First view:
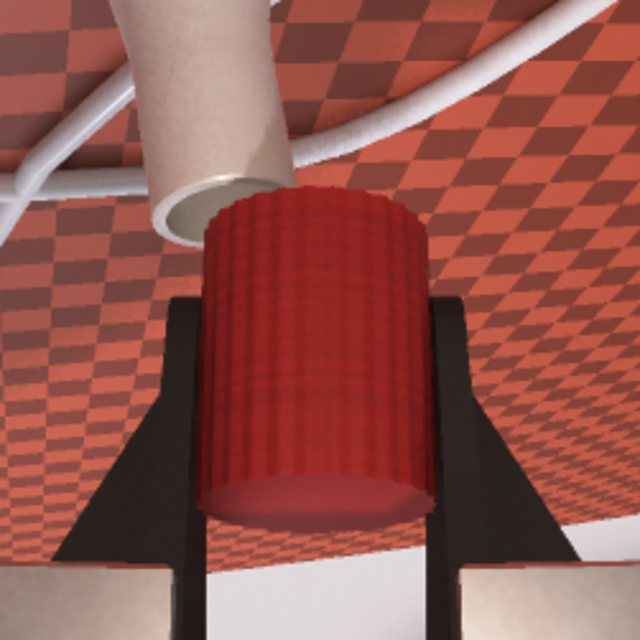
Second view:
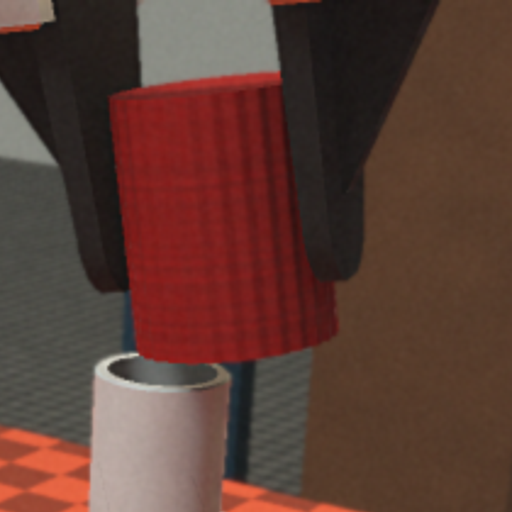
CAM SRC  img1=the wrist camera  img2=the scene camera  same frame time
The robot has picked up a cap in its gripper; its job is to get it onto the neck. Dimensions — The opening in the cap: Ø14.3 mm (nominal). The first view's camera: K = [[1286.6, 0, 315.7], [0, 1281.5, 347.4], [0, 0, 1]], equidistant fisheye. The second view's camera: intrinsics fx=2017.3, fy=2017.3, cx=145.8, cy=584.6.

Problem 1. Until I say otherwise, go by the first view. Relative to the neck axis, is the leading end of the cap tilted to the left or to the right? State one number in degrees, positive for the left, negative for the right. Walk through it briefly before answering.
Leading end at x=315, y=238
20 mm back along its center line: x=315, y=456
If it were straight, that would be at x=358, y=452
The difference has a component of 42.2 px to the left
At about 12.12 px/mm, that's 42.2 / 12.12 = 3.5 mm
Its rear end leans asin(3.5 / 20) = 10° that way, so its leading end points to the right
=> -10
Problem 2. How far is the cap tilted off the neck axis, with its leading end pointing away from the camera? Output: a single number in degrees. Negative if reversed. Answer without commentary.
+1
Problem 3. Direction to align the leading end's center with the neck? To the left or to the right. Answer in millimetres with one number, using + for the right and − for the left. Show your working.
Leading end at x=315, y=238, neck at x=226, y=214
Gap along the axis ≈ 4.0 mm
Pushed straight on, it lands at x=308, y=199
Its miss has a component of 82.7 px to the right
Scale that way ≈ 11.19 px/mm
Offset = 82.7 / 11.19 = 7.4 mm
=> -7.4
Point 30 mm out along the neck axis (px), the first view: x=282, y=538
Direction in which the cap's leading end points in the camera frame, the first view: [0.00, -0.93, 0.36]
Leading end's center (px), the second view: x=237, y=340
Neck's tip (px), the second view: x=162, y=370
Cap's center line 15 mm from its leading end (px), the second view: x=222, y=185
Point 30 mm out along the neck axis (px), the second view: x=180, y=59
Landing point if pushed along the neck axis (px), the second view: x=235, y=379
